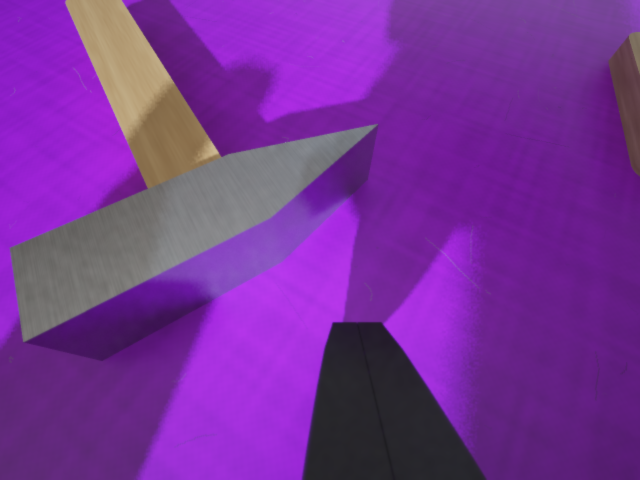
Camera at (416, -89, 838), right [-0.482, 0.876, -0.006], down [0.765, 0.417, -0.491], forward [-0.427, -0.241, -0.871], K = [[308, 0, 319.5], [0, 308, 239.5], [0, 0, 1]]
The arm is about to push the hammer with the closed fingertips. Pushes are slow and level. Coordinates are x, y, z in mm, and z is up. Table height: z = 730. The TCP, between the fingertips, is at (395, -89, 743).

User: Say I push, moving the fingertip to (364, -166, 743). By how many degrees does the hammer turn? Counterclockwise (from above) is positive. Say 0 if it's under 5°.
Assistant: 39

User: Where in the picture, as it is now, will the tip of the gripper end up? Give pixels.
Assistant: (215, 177)

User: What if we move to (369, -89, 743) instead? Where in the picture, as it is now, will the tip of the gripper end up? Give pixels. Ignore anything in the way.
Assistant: (388, 274)

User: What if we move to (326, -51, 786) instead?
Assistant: (635, 129)
